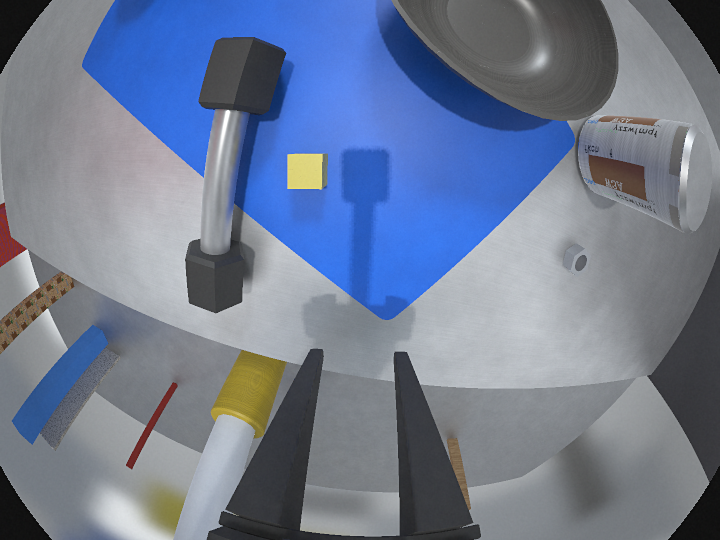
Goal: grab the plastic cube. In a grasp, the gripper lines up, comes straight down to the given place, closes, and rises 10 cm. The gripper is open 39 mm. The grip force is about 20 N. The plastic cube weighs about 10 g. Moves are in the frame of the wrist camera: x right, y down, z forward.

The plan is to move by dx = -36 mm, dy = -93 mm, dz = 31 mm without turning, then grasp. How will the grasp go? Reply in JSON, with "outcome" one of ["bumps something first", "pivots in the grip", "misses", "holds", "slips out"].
{"outcome": "misses"}

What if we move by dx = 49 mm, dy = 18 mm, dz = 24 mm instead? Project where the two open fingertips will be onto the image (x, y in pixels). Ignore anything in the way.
(403, 366) and (458, 364)

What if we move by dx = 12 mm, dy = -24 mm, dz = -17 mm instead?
(341, 316) and (423, 317)
